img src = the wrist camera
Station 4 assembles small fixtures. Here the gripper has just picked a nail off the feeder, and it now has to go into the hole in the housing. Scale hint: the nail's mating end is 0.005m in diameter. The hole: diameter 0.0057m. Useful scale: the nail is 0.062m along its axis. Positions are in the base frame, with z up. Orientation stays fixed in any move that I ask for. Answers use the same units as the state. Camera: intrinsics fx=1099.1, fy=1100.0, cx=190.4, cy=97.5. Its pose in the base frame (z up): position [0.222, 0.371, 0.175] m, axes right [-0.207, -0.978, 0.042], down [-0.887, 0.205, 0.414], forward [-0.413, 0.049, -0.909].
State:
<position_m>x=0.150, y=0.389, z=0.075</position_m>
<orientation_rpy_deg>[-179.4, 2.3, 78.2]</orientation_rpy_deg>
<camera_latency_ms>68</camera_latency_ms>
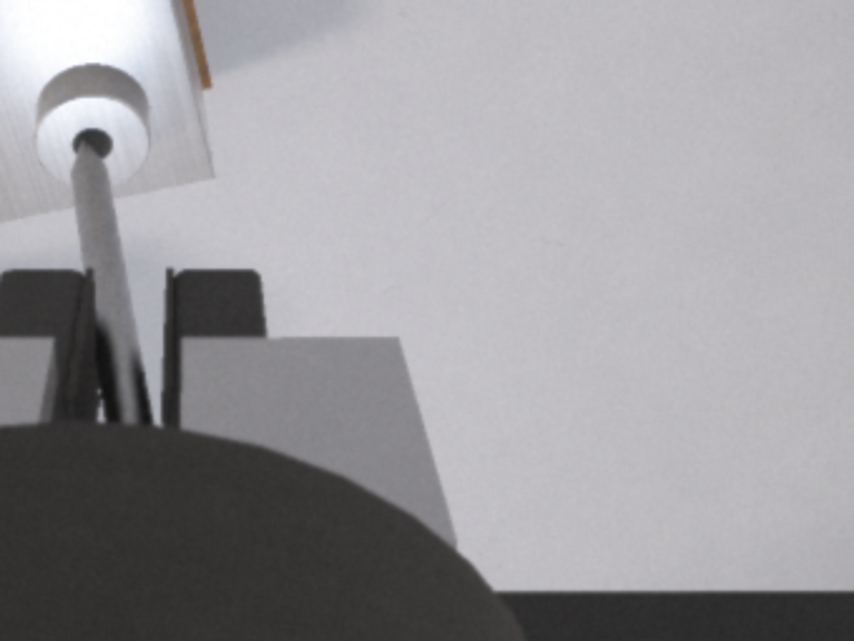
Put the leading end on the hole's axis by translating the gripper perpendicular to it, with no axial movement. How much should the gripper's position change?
x=-0.001, y=-0.001, z=0.000
